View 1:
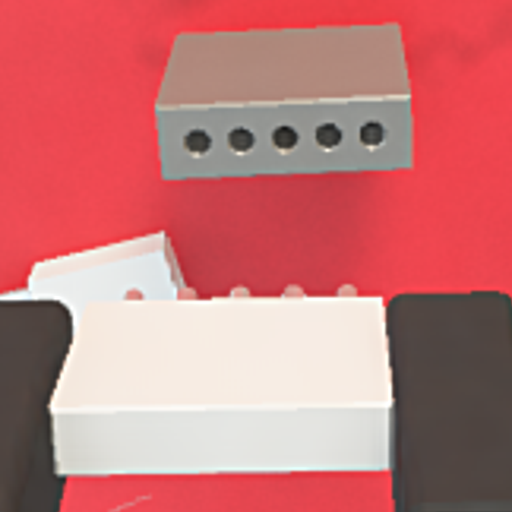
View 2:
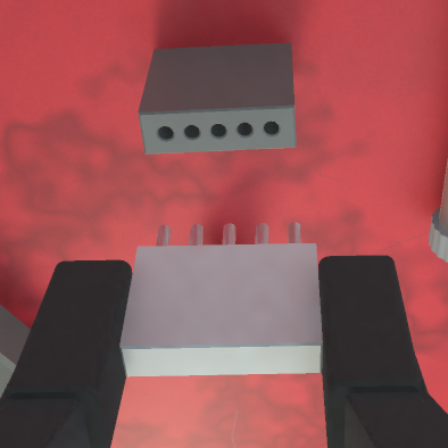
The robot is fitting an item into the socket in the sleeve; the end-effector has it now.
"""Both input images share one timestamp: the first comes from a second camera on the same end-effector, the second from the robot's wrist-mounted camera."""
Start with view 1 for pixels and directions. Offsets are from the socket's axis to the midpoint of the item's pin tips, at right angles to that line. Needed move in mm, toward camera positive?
2.9 mm

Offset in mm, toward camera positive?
-2.9 mm

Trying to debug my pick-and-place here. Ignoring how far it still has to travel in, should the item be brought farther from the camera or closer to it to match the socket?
Closer

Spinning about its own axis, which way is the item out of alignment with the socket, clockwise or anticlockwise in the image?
It's out clockwise.

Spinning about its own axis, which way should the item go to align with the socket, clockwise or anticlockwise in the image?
It should go anticlockwise.

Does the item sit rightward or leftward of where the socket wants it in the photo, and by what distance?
Leftward, 3.3 mm

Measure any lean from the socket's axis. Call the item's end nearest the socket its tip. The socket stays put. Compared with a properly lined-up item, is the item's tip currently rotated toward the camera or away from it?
The tip is rotated 3° away from the camera.

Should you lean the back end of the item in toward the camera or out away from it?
away
